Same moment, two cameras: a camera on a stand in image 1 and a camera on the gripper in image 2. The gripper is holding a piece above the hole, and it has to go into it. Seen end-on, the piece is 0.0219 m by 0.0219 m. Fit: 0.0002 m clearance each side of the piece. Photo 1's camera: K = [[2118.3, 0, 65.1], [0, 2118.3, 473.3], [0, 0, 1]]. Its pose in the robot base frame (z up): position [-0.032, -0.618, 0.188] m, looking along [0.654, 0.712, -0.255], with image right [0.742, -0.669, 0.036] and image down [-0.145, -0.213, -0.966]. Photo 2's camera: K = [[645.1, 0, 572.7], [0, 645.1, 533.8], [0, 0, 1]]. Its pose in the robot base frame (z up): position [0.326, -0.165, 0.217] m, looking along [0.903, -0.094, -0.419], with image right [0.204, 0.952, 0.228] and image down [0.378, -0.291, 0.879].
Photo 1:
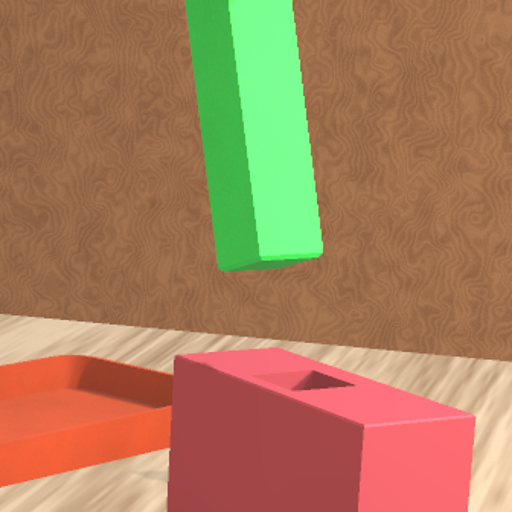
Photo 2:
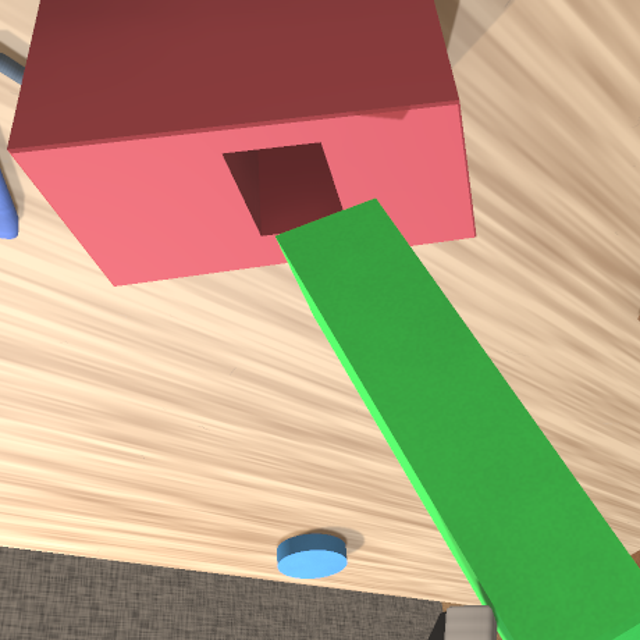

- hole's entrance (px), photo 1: (303, 380)
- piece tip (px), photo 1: (270, 264)
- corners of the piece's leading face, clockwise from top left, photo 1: (224, 271), (261, 260), (317, 257), (279, 268)
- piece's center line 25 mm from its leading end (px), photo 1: (260, 179)
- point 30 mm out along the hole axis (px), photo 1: (310, 277)
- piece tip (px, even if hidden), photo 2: (341, 256)
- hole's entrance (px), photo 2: (289, 191)
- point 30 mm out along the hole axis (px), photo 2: (295, 278)
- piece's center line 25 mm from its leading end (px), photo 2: (388, 331)
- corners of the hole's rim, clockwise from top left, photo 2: (221, 153), (320, 142), (348, 224), (261, 236)
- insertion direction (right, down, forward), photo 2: [-0.23, -0.88, 0.42]
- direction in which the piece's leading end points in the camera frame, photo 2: [-0.52, -0.77, 0.36]
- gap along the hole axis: 32.1 mm
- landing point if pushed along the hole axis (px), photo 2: (330, 163)
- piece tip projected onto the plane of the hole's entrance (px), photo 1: (264, 373)
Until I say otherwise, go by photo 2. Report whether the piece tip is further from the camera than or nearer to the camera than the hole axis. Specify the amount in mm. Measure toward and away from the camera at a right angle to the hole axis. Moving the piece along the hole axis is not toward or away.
8.4 mm nearer
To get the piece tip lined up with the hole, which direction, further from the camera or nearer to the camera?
further
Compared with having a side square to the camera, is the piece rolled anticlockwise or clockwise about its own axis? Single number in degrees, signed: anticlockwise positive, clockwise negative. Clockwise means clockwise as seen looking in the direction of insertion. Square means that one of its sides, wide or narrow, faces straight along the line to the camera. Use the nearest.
-10
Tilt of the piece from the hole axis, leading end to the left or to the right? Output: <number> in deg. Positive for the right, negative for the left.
-18
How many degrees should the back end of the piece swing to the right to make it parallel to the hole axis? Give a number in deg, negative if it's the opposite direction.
-18
